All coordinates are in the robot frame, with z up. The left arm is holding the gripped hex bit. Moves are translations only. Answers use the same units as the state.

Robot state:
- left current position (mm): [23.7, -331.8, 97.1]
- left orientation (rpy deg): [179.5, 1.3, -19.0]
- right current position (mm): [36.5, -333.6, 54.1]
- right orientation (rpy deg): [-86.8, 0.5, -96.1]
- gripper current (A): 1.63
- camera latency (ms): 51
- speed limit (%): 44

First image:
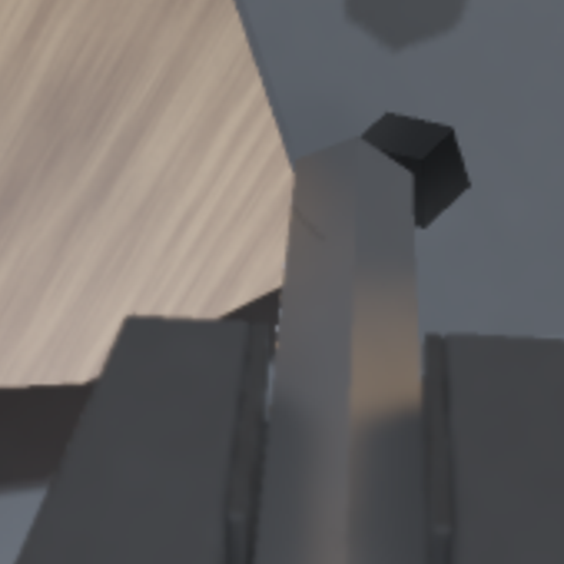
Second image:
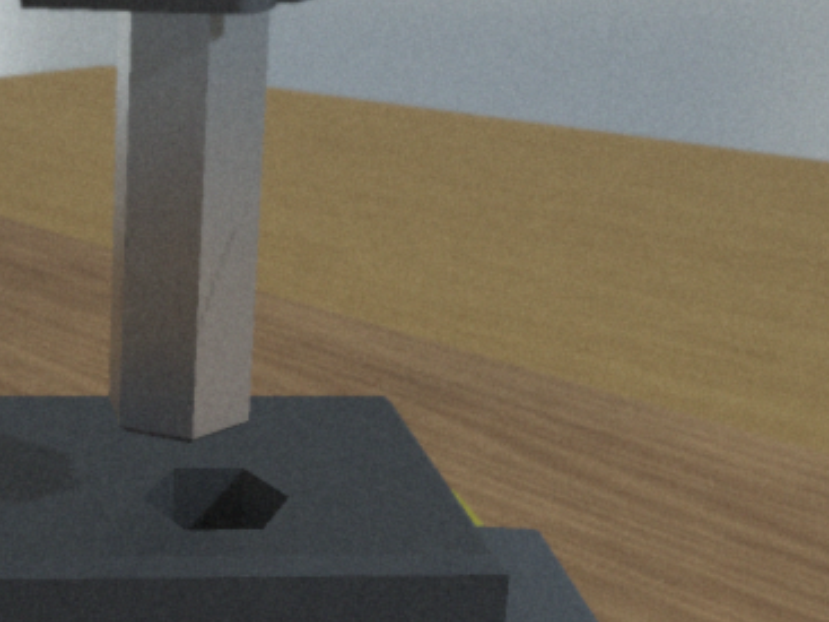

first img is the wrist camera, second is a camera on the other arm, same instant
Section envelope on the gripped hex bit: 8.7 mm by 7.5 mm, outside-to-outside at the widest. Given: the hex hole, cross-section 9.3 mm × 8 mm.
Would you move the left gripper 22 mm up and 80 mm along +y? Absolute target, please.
[23.7, -251.8, 119.1]
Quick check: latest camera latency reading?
51 ms
